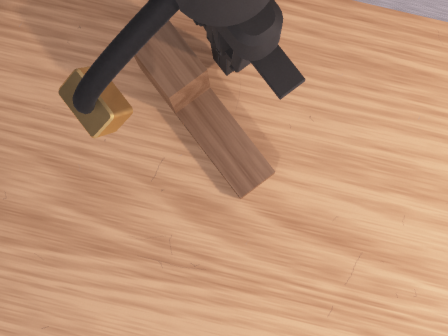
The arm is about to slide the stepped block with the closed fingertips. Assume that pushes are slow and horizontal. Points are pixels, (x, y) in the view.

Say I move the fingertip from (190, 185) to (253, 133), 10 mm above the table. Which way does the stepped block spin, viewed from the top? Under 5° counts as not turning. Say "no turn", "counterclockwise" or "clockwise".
counterclockwise
